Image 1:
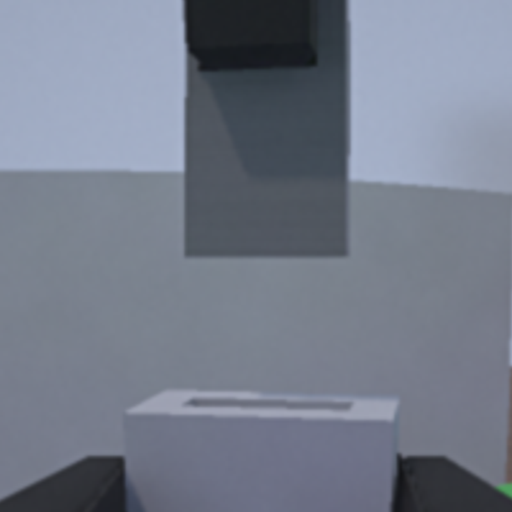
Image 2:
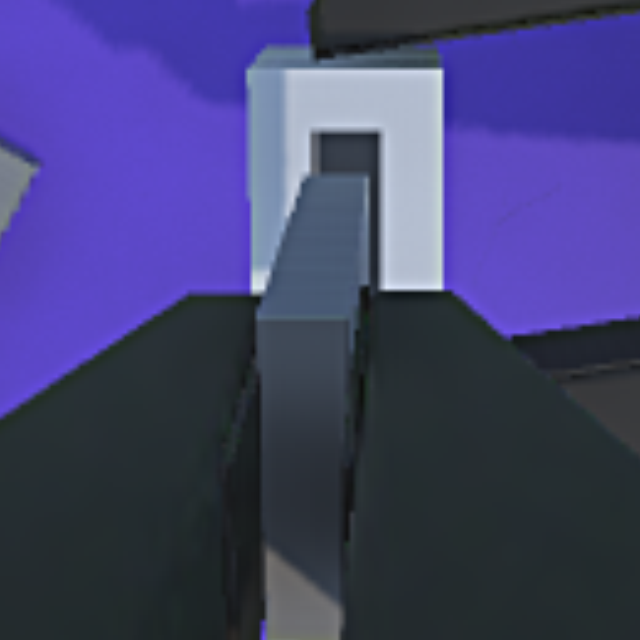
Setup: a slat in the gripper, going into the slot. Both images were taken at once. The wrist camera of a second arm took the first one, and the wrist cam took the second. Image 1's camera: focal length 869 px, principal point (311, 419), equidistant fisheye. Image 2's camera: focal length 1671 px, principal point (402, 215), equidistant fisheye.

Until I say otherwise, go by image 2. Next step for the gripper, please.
It's lined up and straight, so guide it straight in.
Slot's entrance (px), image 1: (268, 403)
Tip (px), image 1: (267, 257)
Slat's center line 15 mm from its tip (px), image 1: (267, 154)
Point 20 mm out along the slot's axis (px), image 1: (267, 267)
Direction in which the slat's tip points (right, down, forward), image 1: [0.00, 0.98, 0.19]
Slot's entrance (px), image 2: (346, 244)
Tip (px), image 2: (338, 293)
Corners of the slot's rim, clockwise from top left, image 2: (309, 130), (380, 129), (382, 354), (312, 355)
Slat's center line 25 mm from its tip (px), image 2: (325, 371)
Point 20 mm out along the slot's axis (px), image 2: (338, 290)
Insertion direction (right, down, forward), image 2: [0.00, -0.20, 0.98]
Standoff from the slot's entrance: 21.5 mm
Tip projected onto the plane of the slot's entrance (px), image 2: (346, 244)
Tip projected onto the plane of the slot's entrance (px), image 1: (268, 403)
